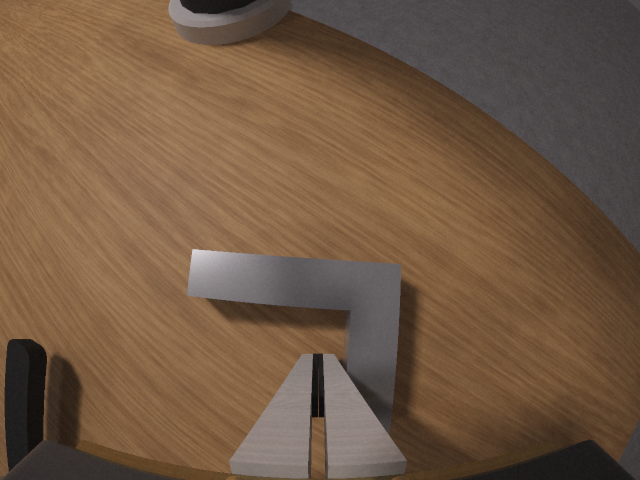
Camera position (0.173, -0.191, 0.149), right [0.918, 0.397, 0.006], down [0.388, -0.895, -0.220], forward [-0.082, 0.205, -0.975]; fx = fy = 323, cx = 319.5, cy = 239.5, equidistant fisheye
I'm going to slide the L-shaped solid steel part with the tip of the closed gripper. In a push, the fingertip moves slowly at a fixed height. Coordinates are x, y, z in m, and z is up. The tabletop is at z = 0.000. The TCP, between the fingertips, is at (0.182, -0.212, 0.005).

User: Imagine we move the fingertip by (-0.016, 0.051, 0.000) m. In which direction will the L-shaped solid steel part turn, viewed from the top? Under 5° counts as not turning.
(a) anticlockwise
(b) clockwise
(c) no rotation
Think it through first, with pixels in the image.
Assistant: The push goes from (318, 362) to (329, 243).
In the image, it goes mostly up.
The center of mass is at (322, 321).
The push's line passes through the center of mass.
Pushing up, through the center of mass, slides it with almost no turn.
Answer: c
